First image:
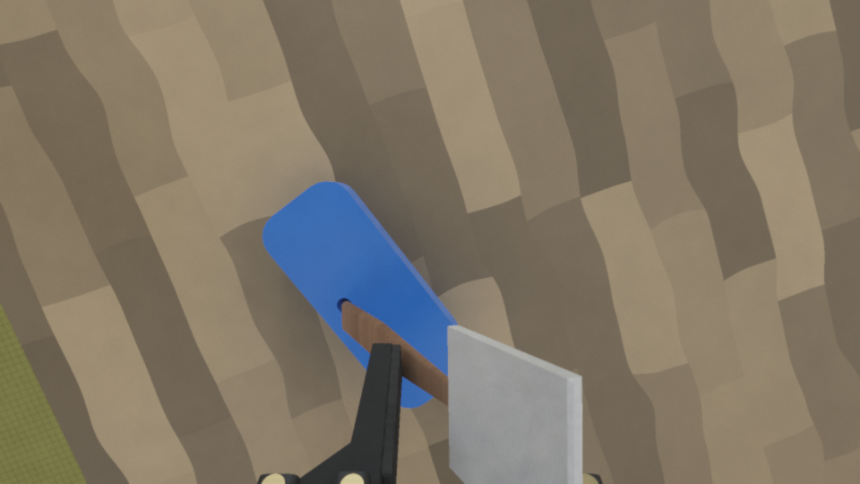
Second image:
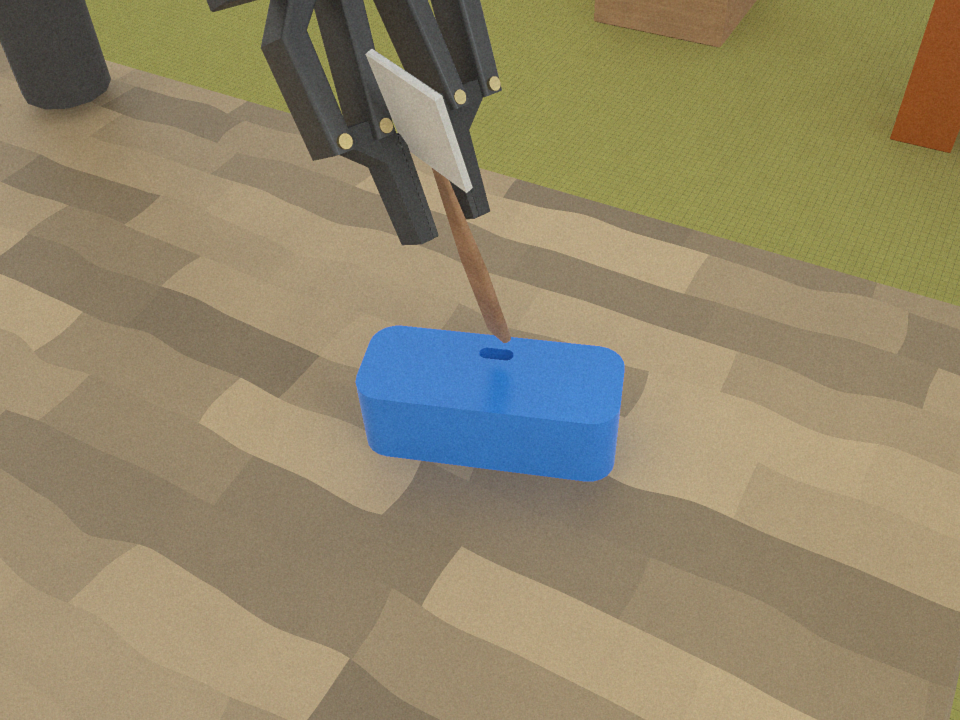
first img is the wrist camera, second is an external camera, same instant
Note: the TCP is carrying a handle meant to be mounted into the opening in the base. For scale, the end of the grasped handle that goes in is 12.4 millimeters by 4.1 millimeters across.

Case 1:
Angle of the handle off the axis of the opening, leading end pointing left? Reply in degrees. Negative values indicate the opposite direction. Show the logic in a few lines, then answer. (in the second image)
Leading end at (501, 337)
50 mm back along its center line: (475, 270)
If it were straight, that would be at (497, 241)
The difference has a component of 22.8 px left
At about 2.71 px/mm, that's 22.8 / 2.71 = 8.4 mm
Its rear end leans asin(8.4 / 50) = 10° that way, so its leading end points right
Answer: -10
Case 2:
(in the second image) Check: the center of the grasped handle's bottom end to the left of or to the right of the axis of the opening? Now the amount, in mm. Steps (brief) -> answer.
Leading end at (501, 337), opening at (496, 353)
Gap along the axis ≈ 10.1 mm
Pushed straight in, it lands at (501, 354)
Its miss has a component of 5.1 px right
Scale that way ≈ 2.38 px/mm
Offset = 5.1 / 2.38 = 2.1 mm
Answer: right, 2.1 mm
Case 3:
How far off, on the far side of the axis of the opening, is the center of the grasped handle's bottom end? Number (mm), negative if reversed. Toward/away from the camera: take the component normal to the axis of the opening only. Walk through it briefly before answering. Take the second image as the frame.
The second image: leading end at (501, 337), opening at (496, 353)
The first image: leading end at (344, 314), opening at (350, 312)
Let g be the gap along the axis, d the offset away from the second image's camera, and s the offset to the right in the second image
s ≈ 2.1 mm
In the second image it looks 6.8 mm out along the axis: 0.7 g + 0.71 d = 6.8
In the first image it looks 1.6 mm out along the axis: 0.27 g + 0.89 d - 0.38 s = 1.6
Solving: g = 10.1 mm, d = -0.4 mm
Answer: -0.4
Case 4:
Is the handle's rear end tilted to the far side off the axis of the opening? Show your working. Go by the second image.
Leading end at (501, 337)
50 mm back along its center line: (475, 270)
If it were straight, that would be at (497, 241)
The difference has a component of 23.0 px to the near side
At about 1.72 px/mm, that's 23.0 / 1.72 = 13.4 mm
Its rear end leans asin(13.4 / 50) = 16° that way, so its leading end points to the far side
Answer: no
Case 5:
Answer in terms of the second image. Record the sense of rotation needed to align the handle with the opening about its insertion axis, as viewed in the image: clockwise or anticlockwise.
anticlockwise
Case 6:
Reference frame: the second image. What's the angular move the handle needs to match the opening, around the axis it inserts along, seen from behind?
38 degrees counterclockwise
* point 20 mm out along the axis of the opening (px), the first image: (345, 325)
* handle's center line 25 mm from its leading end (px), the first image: (359, 325)
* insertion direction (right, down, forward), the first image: [-0.08, -0.12, 0.99]
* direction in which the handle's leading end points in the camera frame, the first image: [-0.38, -0.02, 0.92]
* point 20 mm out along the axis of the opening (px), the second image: (495, 319)
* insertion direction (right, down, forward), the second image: [0.04, 0.69, 0.72]
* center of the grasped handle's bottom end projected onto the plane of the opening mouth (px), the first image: (346, 308)
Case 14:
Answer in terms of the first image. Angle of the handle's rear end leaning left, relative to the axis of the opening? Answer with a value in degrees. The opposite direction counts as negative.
-15
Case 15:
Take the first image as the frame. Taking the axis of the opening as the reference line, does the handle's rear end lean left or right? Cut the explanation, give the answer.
right
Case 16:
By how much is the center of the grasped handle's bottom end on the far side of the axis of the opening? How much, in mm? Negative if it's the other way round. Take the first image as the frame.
-1.2
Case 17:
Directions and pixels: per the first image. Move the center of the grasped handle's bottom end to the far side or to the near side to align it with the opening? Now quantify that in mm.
far side, 1.2 mm
